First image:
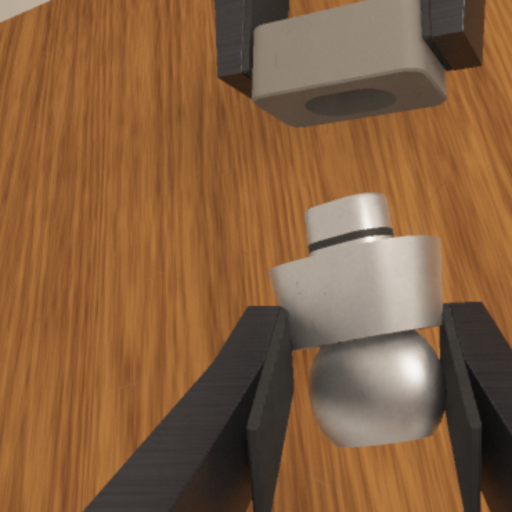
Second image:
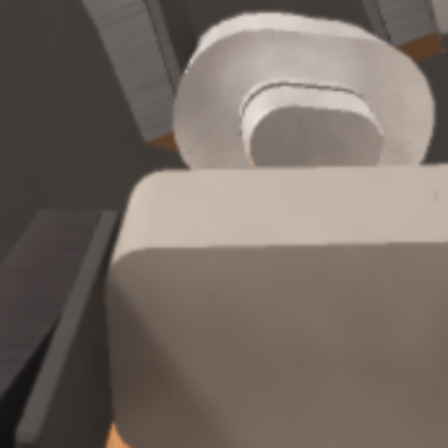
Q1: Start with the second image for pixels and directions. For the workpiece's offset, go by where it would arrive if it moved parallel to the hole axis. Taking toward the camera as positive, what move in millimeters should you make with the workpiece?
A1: -3 mm
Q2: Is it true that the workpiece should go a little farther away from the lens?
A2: Yes
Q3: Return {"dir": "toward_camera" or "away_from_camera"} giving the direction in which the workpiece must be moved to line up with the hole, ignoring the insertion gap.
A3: {"dir": "away_from_camera"}
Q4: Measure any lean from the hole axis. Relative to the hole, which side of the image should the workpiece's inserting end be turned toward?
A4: Left
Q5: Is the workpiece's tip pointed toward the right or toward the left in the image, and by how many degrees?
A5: Toward the right, 8°
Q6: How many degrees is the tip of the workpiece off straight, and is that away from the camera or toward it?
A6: 3°, toward the camera
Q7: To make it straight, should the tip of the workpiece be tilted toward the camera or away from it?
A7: The tip should be tilted 3° away from the camera.
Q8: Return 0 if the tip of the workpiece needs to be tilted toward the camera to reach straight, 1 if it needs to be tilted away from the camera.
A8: 1
